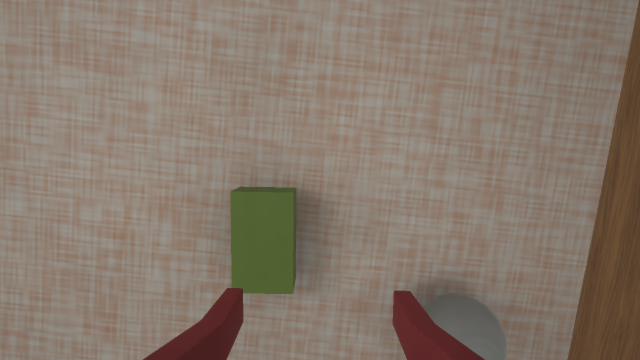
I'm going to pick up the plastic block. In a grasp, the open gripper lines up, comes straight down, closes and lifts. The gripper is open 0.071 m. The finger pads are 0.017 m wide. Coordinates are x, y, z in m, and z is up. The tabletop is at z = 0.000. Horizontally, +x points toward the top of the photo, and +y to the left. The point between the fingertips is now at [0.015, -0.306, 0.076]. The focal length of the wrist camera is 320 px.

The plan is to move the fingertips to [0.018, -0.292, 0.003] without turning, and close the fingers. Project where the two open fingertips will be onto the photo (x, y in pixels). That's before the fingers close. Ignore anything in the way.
[247, 249] and [349, 250]

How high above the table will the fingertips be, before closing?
0.003 m

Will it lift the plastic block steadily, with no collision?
No.
